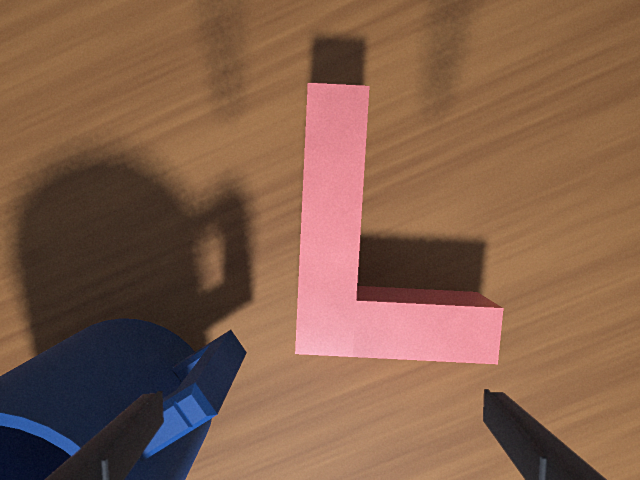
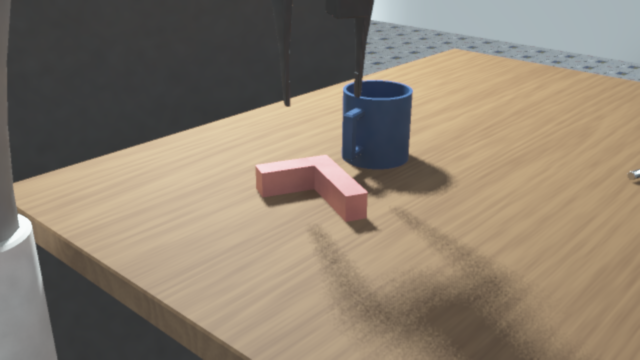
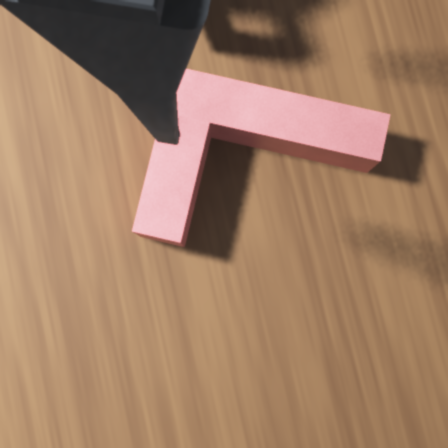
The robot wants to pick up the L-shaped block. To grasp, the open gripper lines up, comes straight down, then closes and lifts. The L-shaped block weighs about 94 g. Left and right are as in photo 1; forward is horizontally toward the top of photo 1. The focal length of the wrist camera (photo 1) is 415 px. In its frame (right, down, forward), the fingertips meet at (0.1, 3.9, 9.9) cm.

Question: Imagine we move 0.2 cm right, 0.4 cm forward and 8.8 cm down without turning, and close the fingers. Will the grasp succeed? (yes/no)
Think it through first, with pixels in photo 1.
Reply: Open fingertips: (241, 298) and (411, 297)
Their height above the table: 0.6 cm
Way in: a finger hits the L-shaped block at (423, 303).
Answer: no
